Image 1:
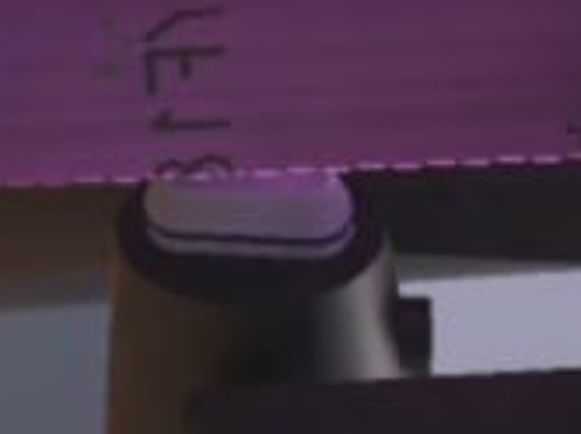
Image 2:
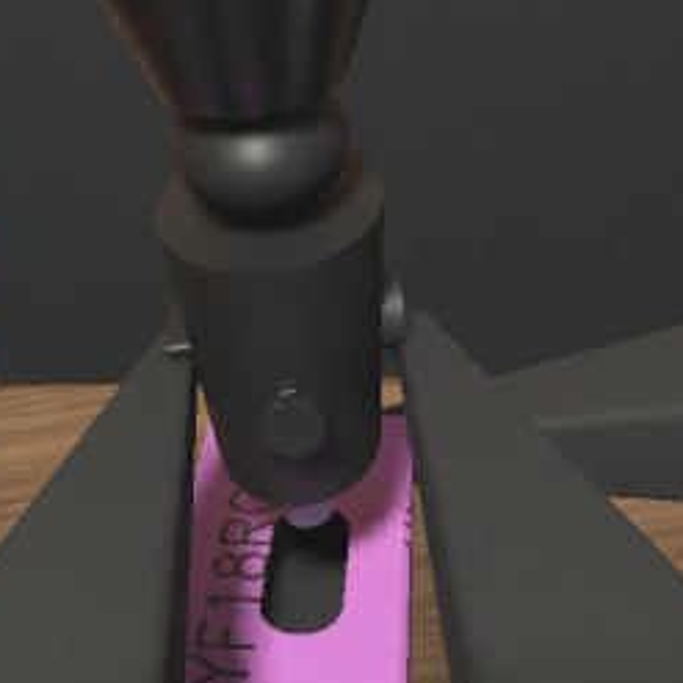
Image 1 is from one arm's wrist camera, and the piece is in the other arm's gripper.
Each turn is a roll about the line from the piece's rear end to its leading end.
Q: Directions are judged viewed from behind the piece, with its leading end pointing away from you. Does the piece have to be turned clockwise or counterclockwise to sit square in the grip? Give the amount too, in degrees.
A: 0°
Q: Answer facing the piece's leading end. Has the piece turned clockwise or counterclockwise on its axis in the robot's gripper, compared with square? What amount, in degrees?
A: 0°
